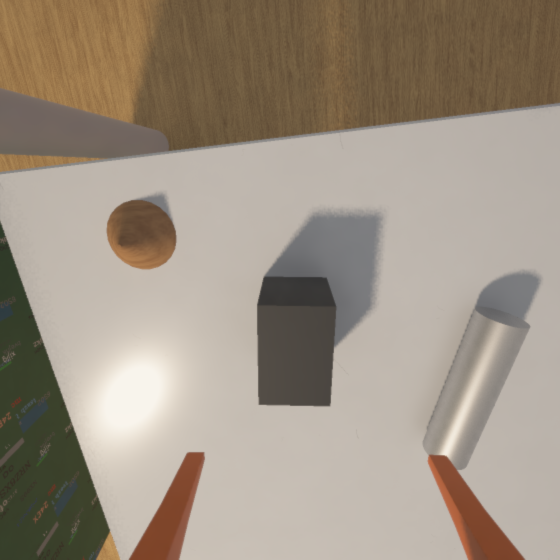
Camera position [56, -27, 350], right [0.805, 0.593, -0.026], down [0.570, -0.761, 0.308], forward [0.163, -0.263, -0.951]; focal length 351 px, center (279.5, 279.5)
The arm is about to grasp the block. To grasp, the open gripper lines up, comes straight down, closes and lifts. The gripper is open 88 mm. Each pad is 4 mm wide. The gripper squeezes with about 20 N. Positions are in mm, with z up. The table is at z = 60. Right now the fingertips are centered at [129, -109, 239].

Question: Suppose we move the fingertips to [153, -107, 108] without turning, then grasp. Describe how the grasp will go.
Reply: A finger hits the block on the way in.

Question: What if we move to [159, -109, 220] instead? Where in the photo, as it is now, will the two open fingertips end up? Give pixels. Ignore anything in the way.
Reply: [267, 454] and [460, 457]

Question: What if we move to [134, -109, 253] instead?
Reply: [207, 492] and [453, 496]
